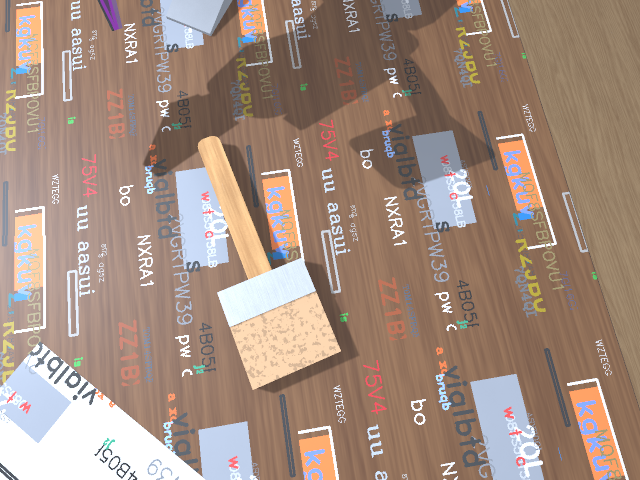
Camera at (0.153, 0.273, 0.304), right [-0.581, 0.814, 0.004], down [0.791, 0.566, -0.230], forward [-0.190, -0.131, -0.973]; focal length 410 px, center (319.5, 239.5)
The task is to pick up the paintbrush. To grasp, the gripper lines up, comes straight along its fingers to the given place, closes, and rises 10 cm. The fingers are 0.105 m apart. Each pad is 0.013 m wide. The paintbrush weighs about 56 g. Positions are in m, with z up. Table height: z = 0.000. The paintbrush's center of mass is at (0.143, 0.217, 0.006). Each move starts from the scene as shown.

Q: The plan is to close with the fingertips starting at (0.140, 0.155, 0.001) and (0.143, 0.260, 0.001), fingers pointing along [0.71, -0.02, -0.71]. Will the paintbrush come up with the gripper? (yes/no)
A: no

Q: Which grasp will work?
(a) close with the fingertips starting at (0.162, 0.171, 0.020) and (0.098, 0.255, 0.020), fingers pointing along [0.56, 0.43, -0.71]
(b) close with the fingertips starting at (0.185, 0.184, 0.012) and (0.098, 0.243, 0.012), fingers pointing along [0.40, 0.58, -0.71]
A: (b)

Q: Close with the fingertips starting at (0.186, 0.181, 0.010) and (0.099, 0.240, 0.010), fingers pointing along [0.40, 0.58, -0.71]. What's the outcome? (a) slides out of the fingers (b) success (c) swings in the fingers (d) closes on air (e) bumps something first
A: b

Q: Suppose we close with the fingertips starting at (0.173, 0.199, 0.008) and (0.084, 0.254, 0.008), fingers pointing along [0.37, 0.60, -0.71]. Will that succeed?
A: Yes.

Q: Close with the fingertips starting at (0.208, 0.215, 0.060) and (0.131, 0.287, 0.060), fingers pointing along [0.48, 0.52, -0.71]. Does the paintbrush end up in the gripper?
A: No

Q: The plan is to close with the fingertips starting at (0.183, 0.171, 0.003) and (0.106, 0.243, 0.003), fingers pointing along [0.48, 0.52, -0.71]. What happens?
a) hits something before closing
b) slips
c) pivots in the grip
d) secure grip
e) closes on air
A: a
